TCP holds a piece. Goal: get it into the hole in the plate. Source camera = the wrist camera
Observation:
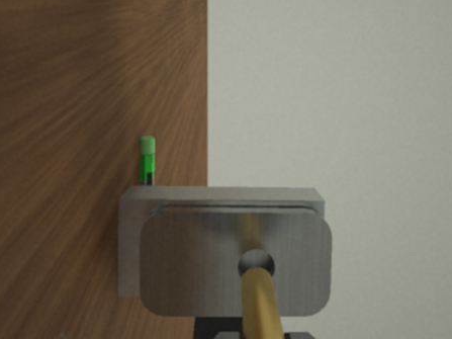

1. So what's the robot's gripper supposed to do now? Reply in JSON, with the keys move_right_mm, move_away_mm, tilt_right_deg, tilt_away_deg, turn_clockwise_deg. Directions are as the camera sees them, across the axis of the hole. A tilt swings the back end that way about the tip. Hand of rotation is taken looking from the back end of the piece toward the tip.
{"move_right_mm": 0.7, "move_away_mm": 0.4, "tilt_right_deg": 0, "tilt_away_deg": -1, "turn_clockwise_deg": 0}
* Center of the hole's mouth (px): [256, 267]
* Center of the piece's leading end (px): [256, 283]
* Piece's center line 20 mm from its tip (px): [262, 325]
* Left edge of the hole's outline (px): [237, 270]
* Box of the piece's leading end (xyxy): [240, 267, 272, 298]
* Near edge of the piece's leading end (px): [254, 267]
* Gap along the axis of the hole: 0.0101 m
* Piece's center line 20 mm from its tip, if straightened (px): [262, 325]
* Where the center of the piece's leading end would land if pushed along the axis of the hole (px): [254, 266]
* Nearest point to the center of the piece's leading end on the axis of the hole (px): [258, 283]
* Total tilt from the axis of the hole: 1°
